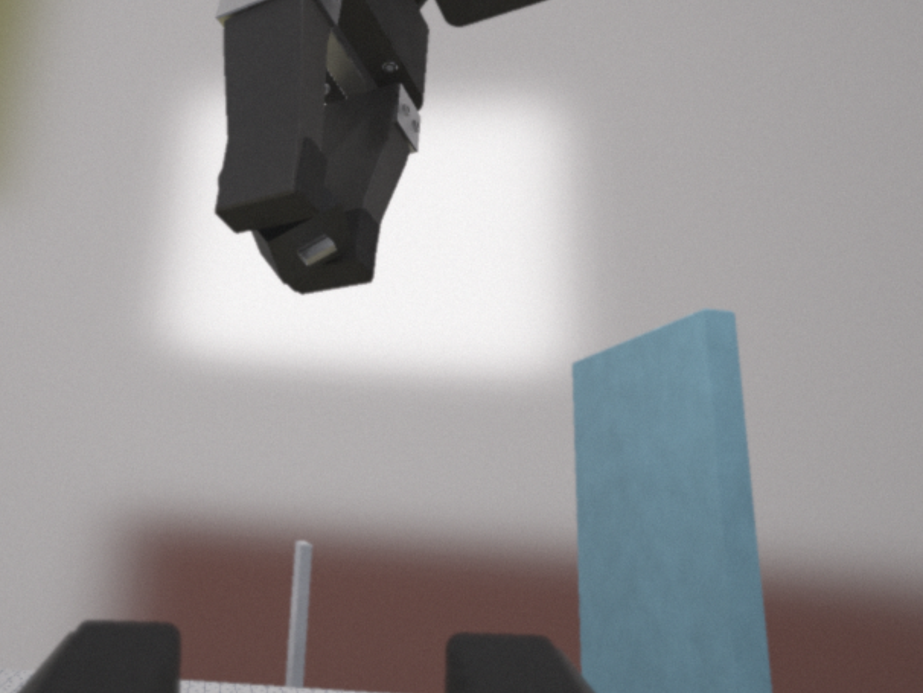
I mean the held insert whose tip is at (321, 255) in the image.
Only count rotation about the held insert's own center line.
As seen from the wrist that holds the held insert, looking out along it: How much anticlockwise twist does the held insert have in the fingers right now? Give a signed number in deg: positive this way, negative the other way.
17
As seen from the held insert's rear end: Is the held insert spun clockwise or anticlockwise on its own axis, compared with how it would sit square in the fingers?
Anticlockwise
